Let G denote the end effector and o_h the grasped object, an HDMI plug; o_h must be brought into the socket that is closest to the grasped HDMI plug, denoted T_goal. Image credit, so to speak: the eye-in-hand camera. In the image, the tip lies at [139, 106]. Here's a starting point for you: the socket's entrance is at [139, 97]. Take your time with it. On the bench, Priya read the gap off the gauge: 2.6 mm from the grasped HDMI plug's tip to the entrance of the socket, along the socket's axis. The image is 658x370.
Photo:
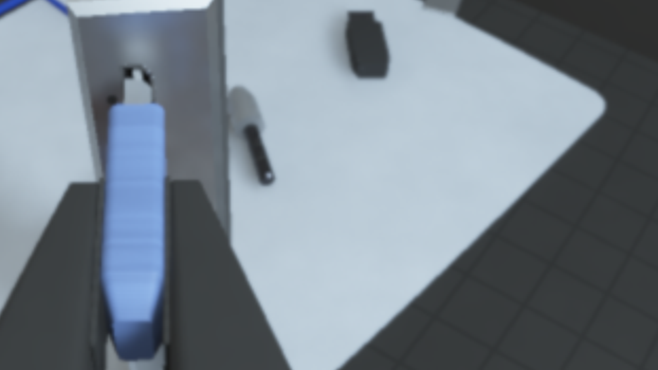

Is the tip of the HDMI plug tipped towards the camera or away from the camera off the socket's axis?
Towards
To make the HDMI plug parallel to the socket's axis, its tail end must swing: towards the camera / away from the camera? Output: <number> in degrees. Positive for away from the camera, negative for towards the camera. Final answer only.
-4
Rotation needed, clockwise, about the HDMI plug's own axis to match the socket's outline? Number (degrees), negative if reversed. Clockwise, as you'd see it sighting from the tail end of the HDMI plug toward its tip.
-3
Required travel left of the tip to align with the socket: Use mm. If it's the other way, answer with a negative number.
0.0
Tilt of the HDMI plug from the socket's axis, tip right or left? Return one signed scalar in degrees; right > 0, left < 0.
0
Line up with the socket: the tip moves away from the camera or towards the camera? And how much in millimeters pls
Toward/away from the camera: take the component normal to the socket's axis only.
0.0 mm
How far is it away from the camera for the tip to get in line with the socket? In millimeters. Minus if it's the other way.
0.0
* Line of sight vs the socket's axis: 39°
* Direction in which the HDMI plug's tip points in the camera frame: [-0.03, -0.79, 0.61]
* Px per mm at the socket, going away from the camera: 4.1
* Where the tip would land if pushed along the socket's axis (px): [139, 97]
